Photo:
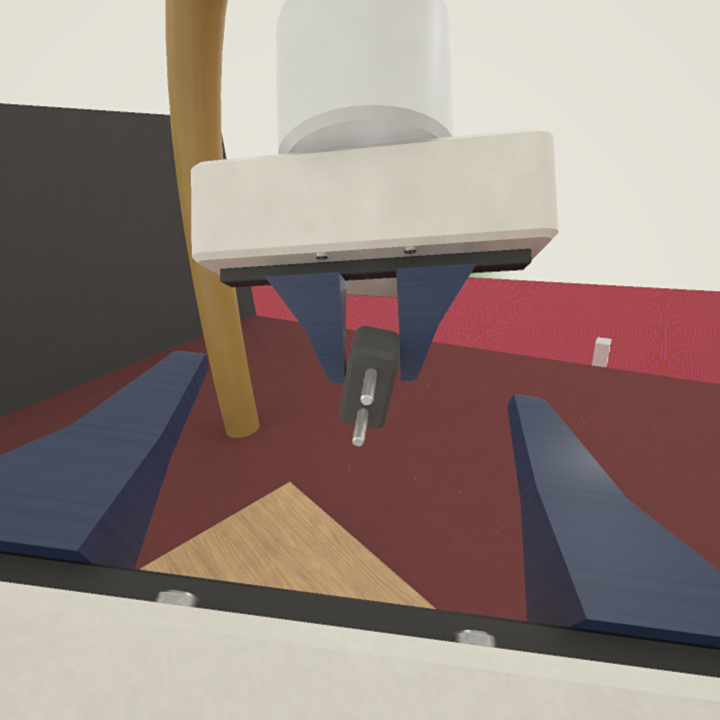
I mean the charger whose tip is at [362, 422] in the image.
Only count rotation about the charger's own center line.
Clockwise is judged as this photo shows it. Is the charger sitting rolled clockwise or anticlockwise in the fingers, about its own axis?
Clockwise

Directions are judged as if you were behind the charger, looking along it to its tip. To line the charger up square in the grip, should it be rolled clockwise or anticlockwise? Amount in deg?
14° clockwise

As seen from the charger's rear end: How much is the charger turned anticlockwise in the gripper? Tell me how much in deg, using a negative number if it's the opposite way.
14

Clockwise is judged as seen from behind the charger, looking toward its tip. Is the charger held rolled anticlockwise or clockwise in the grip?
Anticlockwise
